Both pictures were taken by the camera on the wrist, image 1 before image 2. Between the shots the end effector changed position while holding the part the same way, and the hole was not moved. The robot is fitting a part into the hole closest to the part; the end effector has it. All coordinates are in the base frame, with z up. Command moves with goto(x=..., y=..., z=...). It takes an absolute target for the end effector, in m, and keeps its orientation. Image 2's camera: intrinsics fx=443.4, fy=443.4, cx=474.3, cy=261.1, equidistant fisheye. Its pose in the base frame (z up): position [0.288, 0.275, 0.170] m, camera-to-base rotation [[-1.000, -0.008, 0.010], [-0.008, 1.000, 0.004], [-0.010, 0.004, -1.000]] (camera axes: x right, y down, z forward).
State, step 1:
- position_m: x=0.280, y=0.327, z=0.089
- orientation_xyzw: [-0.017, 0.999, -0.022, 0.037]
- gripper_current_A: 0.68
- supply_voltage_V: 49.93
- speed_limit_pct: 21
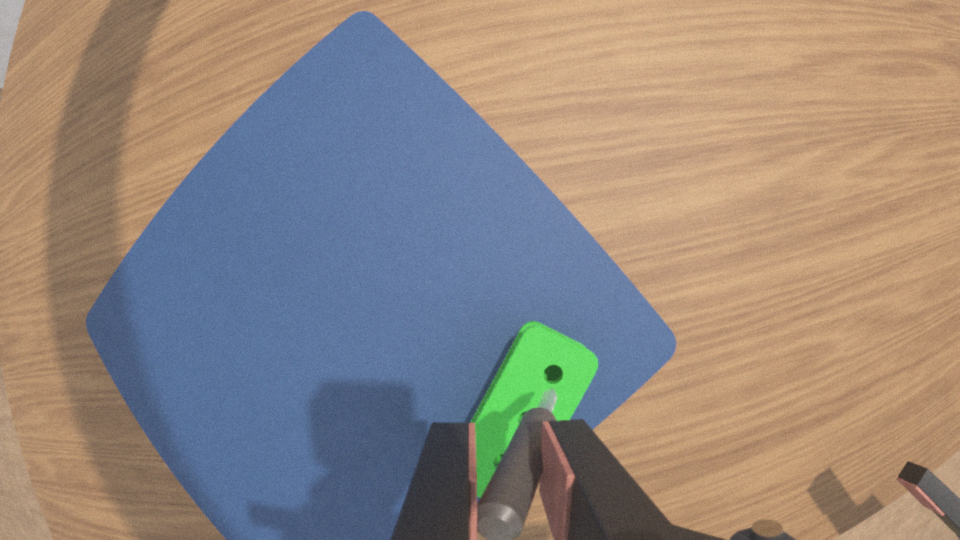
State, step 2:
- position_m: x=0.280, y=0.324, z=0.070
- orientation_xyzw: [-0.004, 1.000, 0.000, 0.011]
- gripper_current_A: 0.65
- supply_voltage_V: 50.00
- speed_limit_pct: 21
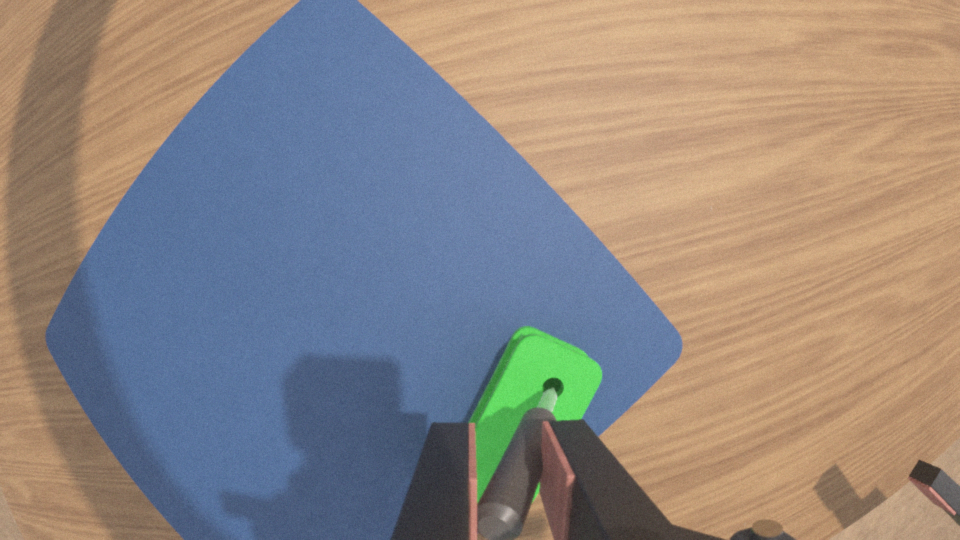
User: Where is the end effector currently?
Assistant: x=0.280, y=0.324, z=0.070

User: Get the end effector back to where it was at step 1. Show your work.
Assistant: Now at x=0.280, y=0.324, z=0.070
Move by x=0.000, y=0.003, z=0.019
x: 0.280 + 0.000 = 0.280
y: 0.324 + 0.003 = 0.327
z: 0.070 + 0.019 = 0.089
Final answer: goto(x=0.280, y=0.327, z=0.089)

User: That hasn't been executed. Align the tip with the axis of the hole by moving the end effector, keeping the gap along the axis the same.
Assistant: goto(x=0.280, y=0.324, z=0.070)
